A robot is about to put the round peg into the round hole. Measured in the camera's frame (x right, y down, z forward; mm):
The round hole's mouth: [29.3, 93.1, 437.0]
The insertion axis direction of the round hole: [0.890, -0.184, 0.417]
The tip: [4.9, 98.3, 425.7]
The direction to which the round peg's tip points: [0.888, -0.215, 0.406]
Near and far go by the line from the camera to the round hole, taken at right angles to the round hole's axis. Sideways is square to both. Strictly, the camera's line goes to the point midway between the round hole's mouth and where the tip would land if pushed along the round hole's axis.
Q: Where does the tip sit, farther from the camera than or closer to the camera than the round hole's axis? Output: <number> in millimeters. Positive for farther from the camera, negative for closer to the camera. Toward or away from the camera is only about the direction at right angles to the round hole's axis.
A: 0.1

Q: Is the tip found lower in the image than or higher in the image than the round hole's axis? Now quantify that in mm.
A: 0.0 mm

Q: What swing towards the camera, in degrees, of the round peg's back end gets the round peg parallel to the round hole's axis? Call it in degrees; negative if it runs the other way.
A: 1.1

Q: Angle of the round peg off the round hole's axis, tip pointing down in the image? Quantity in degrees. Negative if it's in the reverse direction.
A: -1.5
